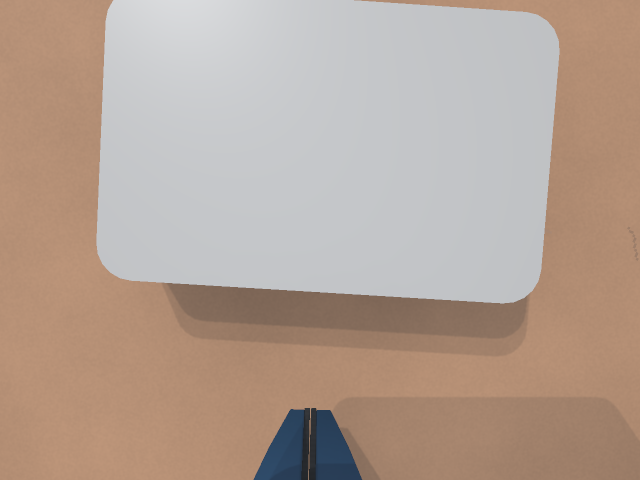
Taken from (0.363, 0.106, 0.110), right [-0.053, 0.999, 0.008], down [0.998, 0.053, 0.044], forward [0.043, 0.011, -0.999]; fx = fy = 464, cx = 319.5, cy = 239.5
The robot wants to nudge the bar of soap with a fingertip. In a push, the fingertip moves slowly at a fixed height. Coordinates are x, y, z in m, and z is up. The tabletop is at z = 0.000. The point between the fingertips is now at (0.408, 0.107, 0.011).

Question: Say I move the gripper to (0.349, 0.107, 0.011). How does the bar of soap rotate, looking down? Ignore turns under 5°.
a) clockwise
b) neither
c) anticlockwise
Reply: b

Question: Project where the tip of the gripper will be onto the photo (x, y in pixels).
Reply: (326, 152)

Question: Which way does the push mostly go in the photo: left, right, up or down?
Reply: up

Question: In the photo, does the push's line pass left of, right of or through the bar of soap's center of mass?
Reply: Through it

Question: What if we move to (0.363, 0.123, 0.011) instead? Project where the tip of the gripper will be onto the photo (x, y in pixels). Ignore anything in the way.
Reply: (395, 225)
